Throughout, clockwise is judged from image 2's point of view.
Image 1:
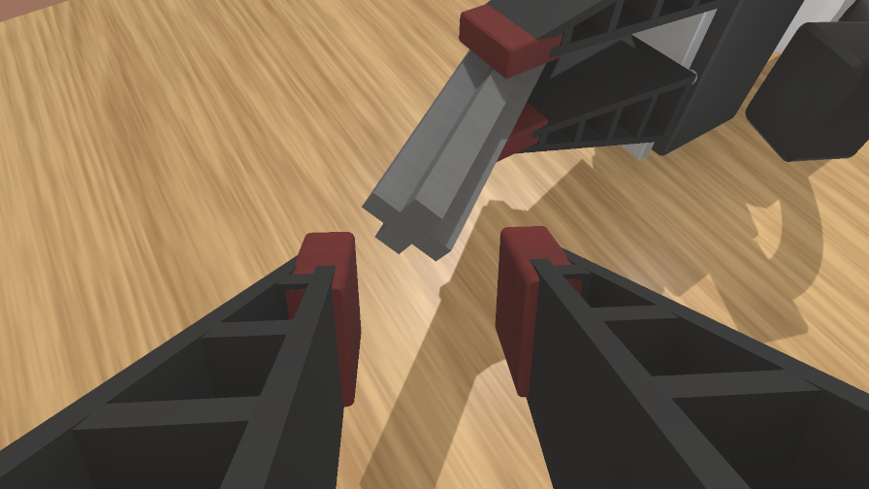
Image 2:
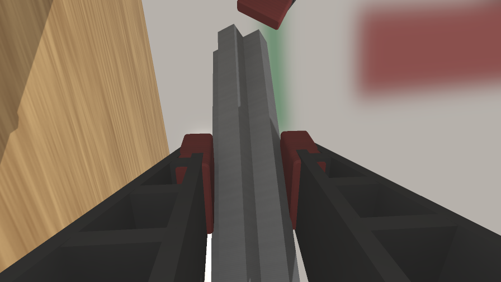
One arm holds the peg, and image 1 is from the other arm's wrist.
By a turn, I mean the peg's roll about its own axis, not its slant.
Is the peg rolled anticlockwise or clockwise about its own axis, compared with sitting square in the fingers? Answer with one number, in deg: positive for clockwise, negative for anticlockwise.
-31
